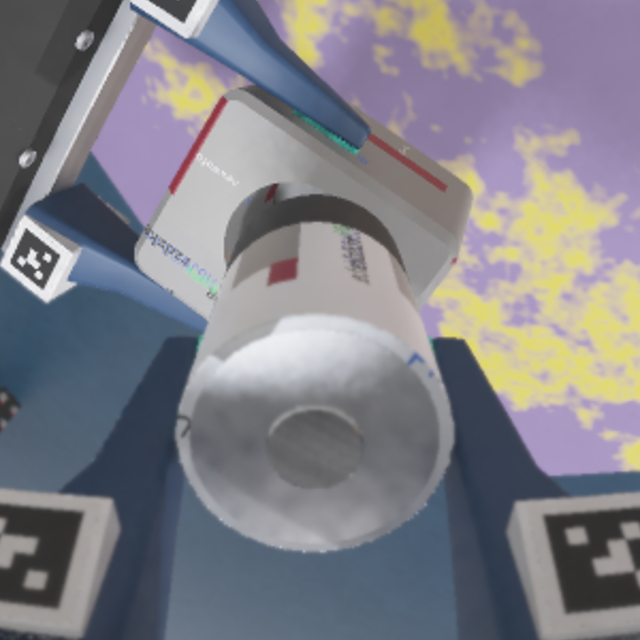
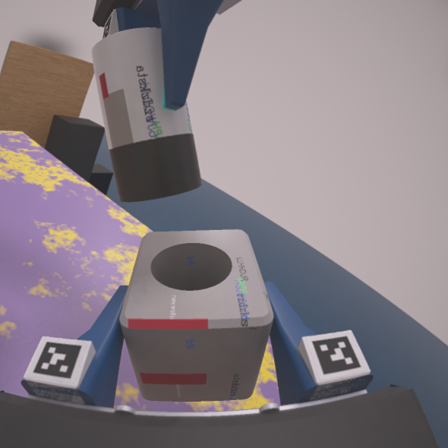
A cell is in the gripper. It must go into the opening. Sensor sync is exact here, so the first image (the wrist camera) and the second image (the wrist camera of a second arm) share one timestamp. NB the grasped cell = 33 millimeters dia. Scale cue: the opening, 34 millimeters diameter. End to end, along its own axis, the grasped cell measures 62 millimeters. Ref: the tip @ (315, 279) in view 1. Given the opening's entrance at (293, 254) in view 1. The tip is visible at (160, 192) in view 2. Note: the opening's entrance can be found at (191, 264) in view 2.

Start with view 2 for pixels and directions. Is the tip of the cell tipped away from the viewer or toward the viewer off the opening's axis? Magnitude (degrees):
Toward, 12 degrees
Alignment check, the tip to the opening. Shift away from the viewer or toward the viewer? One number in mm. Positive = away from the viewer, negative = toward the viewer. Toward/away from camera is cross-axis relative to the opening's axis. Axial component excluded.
-8.8
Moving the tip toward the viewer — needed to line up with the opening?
Yes
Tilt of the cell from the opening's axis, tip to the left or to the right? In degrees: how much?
Right, 7 degrees
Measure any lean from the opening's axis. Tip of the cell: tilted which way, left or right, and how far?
7° to the right
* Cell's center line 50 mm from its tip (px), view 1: (315, 402)
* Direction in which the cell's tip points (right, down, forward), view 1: [0.05, -0.22, 0.97]
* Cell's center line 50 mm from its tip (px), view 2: (137, 69)
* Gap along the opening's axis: 29.1 mm
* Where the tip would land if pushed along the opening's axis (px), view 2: (166, 254)
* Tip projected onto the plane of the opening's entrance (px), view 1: (348, 237)
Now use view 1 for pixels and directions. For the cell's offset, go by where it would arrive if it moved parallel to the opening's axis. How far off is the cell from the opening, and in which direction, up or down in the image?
5.2 mm up
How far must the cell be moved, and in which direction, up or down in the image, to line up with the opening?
5.2 mm down
